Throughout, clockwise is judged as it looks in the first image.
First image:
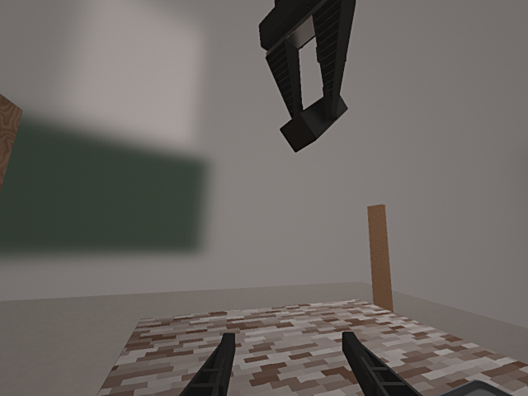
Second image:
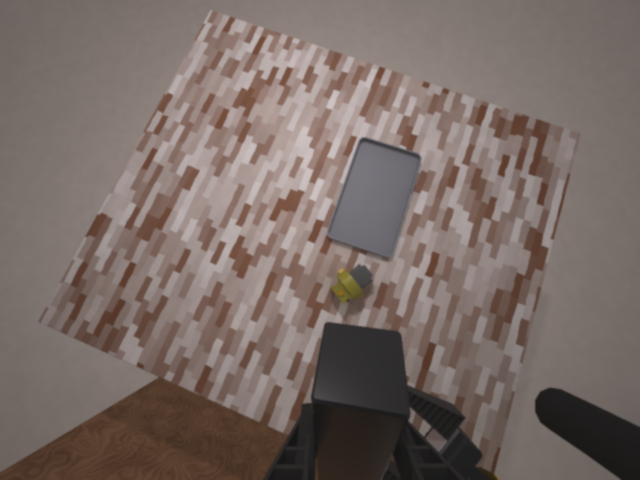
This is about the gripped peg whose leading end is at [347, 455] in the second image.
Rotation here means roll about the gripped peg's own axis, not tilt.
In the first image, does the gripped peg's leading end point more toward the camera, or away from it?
toward
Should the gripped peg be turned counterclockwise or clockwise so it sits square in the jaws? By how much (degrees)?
10 deg clockwise
